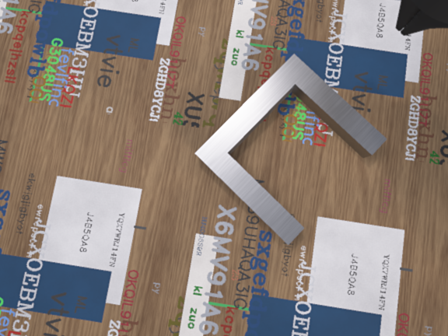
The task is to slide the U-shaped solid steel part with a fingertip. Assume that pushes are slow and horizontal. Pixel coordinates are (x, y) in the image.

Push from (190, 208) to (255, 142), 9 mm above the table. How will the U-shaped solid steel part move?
It slides, and turns clockwise by about 5° (seen from above).
